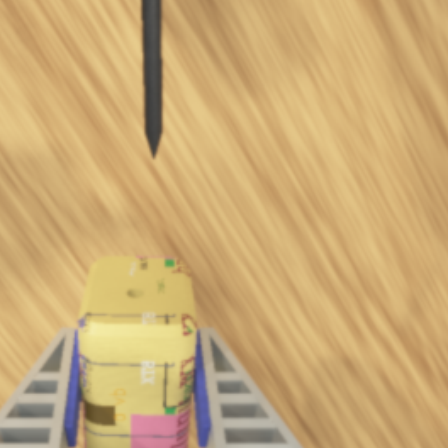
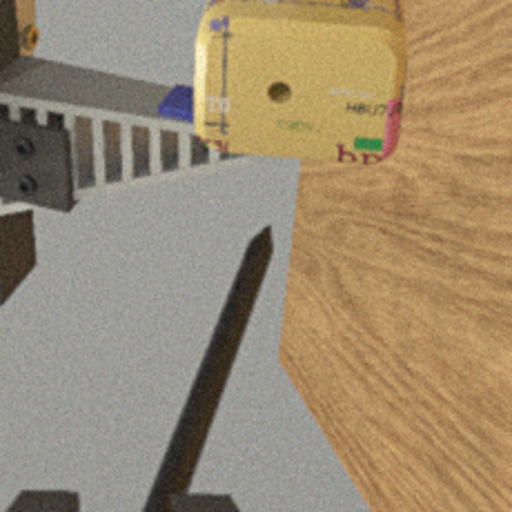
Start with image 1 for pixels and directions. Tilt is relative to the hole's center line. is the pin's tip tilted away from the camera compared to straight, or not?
yes
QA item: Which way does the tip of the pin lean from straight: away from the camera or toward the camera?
The tip leans 8° away from the camera.
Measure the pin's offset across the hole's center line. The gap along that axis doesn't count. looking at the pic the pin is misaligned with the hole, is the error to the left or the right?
to the right
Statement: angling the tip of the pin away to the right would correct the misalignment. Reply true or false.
false
